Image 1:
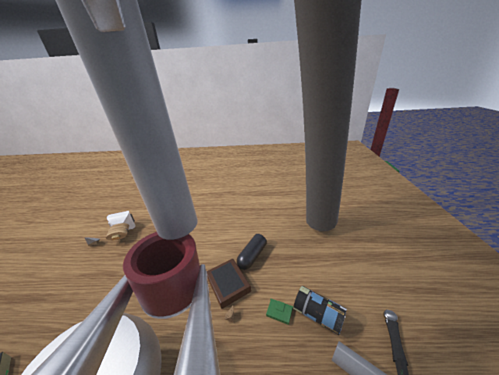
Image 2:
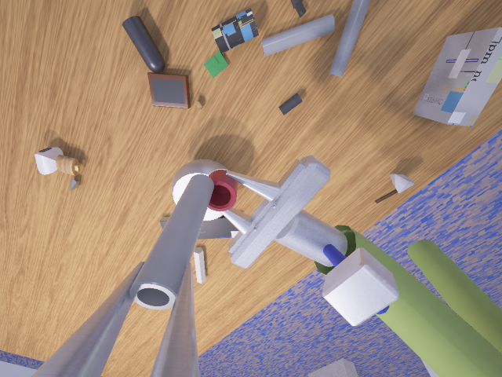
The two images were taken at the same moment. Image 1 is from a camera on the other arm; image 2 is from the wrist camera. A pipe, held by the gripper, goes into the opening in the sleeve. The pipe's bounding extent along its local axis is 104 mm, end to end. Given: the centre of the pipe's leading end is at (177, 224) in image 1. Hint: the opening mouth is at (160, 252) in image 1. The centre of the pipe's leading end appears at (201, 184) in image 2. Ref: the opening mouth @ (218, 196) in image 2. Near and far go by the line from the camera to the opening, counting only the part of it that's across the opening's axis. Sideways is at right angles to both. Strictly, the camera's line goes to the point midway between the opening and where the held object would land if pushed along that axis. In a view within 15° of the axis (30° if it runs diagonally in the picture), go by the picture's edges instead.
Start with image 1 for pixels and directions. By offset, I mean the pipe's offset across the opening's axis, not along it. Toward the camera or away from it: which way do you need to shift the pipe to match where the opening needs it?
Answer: Toward

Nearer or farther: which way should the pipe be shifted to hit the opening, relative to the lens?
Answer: Nearer

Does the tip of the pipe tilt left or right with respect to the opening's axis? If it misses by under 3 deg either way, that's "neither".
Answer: right

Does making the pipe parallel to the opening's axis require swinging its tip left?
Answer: yes
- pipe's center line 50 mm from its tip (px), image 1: (147, 138)
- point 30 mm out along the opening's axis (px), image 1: (144, 201)
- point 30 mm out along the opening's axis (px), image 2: (213, 215)
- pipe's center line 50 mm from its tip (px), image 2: (185, 221)
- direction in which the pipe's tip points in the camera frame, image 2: [0.01, -0.52, 0.85]
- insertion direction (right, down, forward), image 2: [0.00, -0.46, 0.89]
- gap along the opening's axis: 1 mm
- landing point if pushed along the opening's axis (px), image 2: (201, 184)
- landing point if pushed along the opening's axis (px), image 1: (178, 225)
